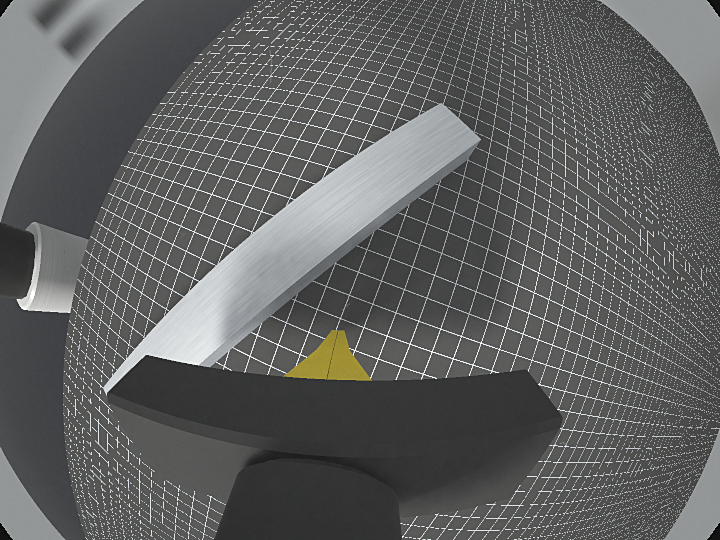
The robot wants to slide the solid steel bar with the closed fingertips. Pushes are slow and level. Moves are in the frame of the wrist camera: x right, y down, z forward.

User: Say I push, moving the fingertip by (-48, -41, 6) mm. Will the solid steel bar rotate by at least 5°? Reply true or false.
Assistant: true
